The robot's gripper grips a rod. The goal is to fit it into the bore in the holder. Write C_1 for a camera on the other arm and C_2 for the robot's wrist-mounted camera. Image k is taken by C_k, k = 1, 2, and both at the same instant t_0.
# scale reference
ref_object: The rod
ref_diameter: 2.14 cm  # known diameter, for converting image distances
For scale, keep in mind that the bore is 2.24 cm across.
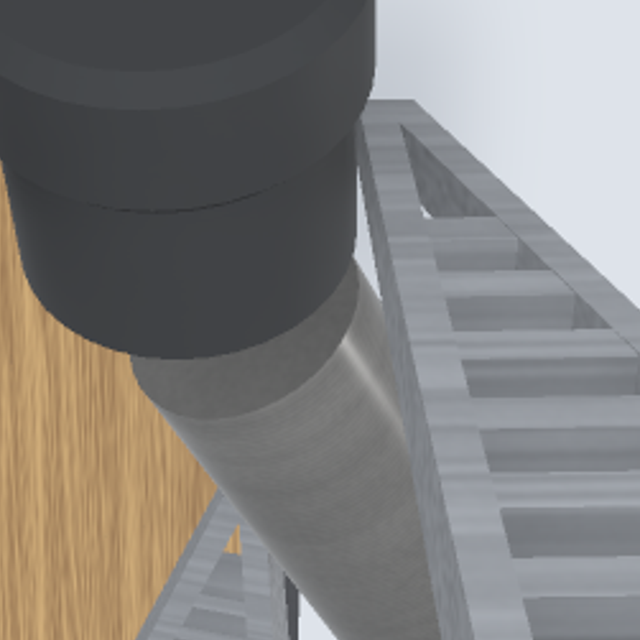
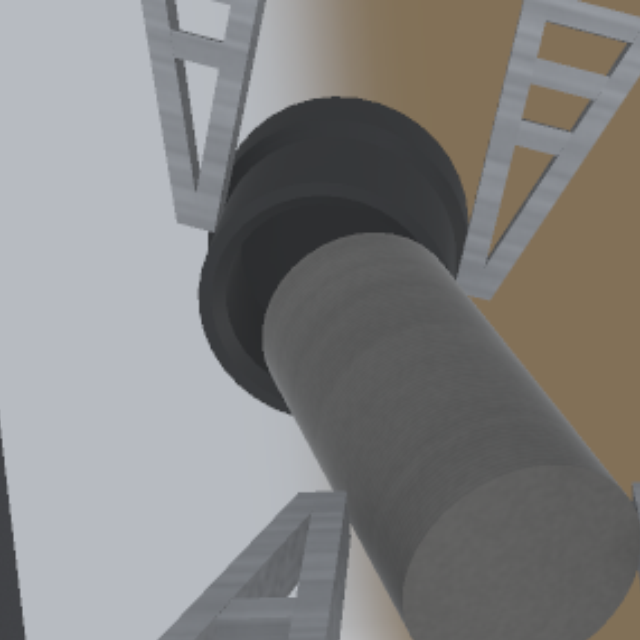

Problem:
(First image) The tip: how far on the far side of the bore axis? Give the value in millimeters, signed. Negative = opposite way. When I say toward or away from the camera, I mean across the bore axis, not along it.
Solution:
-2
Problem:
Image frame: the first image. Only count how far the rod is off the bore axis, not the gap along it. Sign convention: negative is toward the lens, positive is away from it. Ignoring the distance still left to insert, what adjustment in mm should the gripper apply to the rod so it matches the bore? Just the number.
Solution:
2
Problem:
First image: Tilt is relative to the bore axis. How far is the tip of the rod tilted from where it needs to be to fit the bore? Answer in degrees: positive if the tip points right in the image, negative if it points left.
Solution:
-21°
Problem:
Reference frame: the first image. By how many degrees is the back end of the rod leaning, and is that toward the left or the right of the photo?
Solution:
21°, toward the right.
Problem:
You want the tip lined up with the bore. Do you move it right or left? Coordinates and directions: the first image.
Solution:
Left
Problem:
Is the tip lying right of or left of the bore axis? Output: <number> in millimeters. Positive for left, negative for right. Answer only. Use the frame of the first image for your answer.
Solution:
-4
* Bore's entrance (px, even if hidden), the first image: [187, 228]
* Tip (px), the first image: [241, 313]
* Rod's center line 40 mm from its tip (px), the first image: [405, 551]
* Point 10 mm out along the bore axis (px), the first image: [195, 308]
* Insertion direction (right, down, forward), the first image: [-0.09, -0.72, -0.68]
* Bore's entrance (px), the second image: [327, 307]
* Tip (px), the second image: [362, 327]
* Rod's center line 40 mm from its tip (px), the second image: [502, 541]
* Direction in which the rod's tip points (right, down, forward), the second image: [-0.36, -0.55, 0.75]
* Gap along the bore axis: 9 mm
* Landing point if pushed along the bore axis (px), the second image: [366, 296]
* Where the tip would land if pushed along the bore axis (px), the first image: [236, 244]
